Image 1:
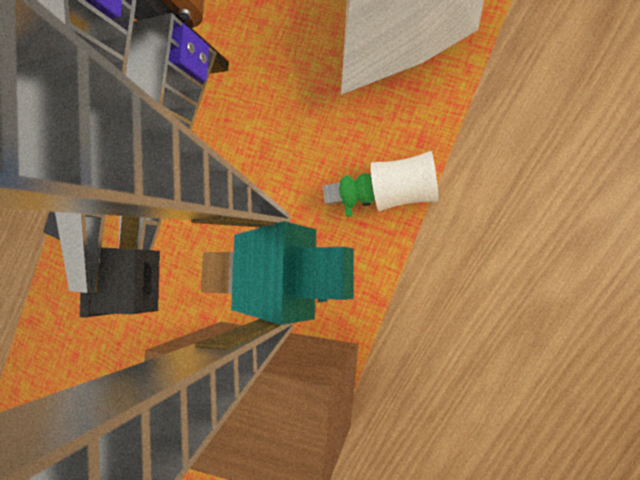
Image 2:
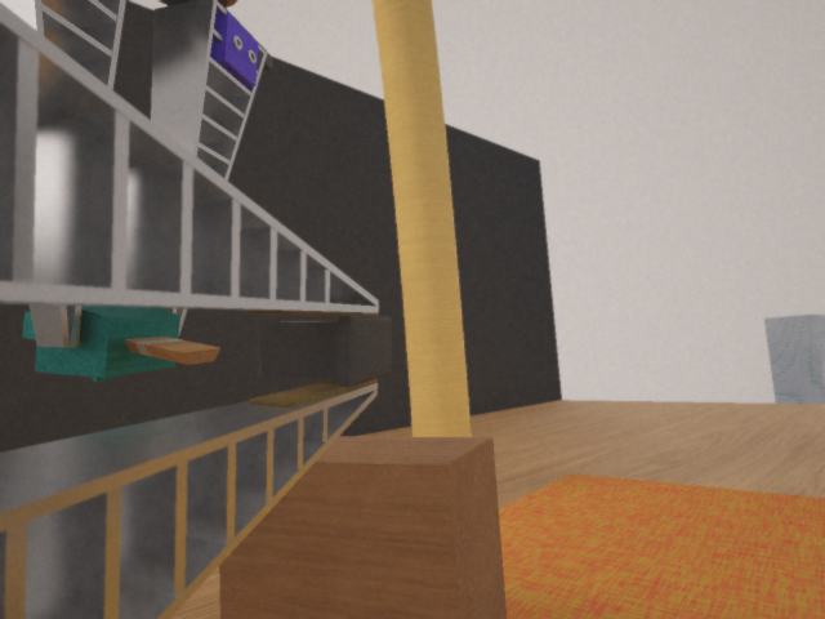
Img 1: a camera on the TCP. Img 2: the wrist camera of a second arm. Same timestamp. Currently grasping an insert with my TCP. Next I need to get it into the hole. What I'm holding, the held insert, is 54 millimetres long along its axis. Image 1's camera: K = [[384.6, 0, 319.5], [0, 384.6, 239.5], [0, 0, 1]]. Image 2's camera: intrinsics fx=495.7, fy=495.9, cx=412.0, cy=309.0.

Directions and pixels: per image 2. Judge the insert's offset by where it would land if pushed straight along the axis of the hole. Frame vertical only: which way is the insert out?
Toward the bottom

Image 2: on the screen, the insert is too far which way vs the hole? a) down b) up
a

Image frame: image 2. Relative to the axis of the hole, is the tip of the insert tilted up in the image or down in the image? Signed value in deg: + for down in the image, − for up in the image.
8.1

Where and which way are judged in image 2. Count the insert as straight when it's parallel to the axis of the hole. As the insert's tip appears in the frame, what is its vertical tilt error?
Tip tilted down

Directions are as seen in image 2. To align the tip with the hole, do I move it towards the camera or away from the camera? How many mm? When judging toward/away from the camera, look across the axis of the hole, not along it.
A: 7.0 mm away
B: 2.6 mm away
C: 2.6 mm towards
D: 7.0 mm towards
B

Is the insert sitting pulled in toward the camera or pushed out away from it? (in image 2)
Pulled in toward the camera, 2.6 mm.
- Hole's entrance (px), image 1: [147, 281]
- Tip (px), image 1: [205, 272]
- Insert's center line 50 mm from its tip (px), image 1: [336, 273]
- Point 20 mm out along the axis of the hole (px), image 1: [194, 280]
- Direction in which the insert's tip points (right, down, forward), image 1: [-0.88, 0.04, 0.47]
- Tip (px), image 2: [202, 356]
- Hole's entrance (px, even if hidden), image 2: [285, 345]
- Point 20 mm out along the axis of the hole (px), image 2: [217, 343]
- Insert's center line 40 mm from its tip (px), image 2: [86, 331]
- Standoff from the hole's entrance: 22.0 mm
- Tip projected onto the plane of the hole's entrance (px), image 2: [278, 359]
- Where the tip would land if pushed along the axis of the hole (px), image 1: [154, 272]

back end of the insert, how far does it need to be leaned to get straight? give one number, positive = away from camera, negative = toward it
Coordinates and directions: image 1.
+8.1°

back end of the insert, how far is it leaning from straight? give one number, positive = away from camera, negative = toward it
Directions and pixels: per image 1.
-8.1°

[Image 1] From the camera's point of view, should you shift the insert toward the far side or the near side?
The near side

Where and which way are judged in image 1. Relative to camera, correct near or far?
Near
